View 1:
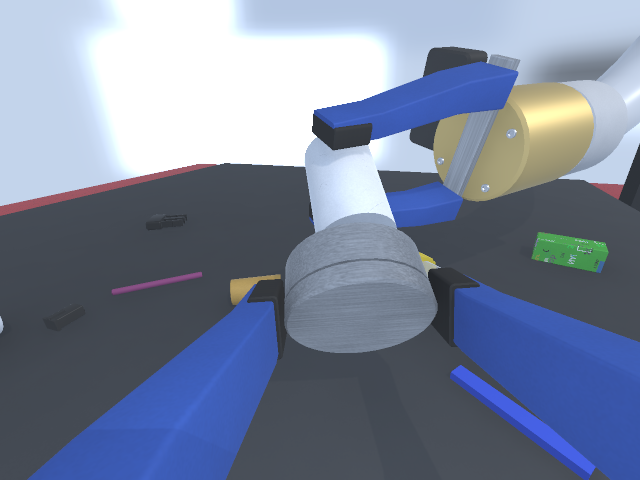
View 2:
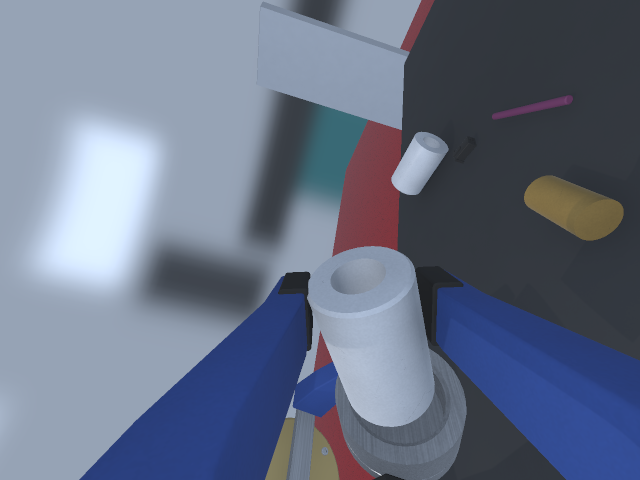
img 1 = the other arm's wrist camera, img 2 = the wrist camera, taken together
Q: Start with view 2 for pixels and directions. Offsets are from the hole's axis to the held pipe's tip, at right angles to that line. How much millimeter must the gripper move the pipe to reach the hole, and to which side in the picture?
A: 3.4 mm to the right
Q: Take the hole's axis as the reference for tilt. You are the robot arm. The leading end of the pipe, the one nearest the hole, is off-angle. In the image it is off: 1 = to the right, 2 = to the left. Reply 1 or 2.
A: 1
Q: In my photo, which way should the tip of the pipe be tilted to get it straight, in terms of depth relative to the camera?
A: Away from the camera
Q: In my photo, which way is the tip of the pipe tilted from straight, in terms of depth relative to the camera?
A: Toward the camera
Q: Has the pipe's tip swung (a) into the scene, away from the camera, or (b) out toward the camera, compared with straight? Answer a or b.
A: b
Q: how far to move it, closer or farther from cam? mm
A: farther, 4.0 mm
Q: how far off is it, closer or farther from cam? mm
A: closer, 4.0 mm
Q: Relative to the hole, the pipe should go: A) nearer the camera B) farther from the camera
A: B
